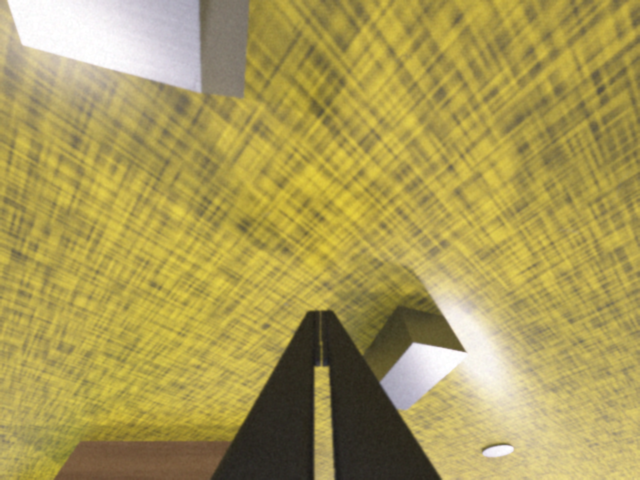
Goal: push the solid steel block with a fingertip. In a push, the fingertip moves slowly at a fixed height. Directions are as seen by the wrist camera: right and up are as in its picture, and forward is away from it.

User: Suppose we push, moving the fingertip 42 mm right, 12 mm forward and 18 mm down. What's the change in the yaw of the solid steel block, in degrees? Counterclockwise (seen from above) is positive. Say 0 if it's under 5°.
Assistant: -24

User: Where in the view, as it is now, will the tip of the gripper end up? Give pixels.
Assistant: [416, 345]
